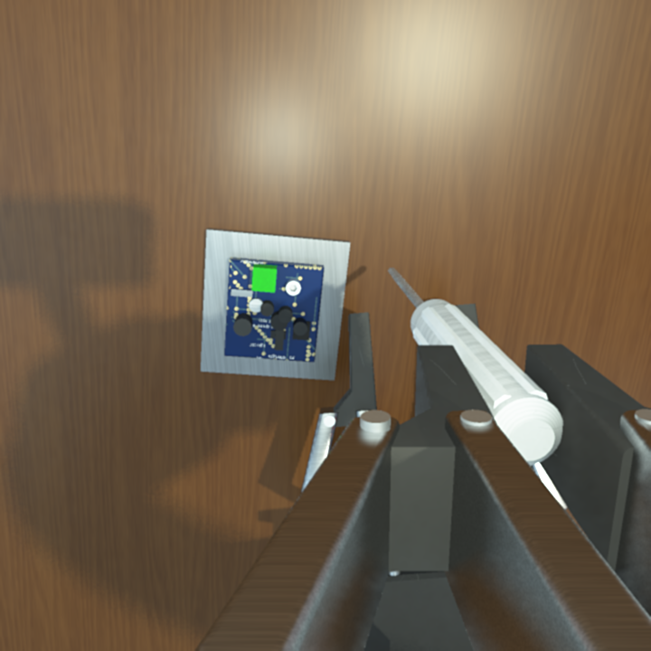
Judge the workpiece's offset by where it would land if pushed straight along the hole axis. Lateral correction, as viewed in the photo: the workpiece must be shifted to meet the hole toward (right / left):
Left
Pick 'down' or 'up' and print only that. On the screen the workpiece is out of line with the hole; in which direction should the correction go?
down
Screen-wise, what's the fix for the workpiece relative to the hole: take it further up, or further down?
Take it further down on the screen.
